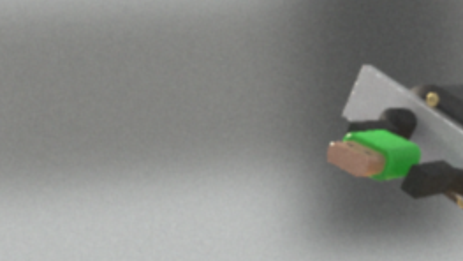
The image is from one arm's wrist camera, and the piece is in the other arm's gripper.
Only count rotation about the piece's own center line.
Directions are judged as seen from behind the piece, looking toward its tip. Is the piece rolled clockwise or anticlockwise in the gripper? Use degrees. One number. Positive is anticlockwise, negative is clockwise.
-10
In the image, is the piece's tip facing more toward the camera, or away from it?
toward
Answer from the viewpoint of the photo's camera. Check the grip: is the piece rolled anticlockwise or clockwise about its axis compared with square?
anticlockwise
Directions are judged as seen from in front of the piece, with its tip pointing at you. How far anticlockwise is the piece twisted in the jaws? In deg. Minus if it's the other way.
10
